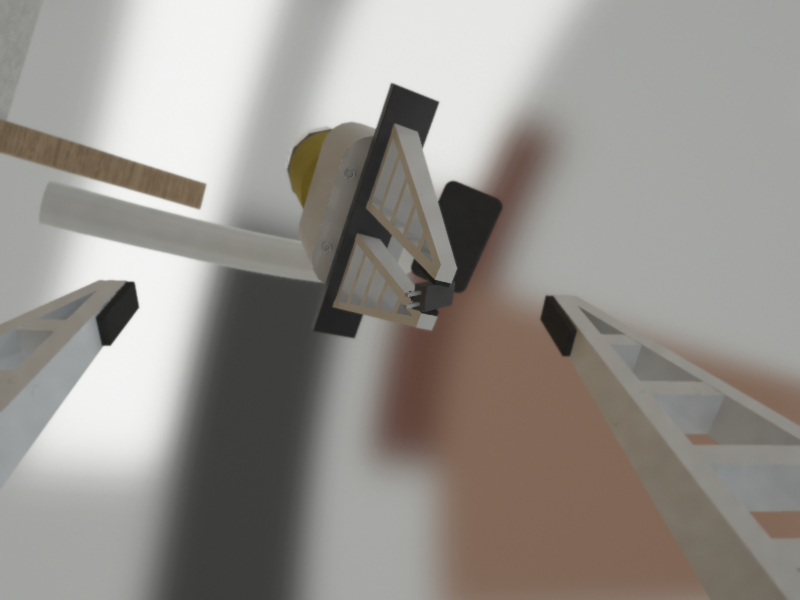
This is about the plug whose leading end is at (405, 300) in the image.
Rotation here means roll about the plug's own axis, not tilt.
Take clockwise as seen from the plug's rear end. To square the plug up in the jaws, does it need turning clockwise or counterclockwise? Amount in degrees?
15 deg counterclockwise
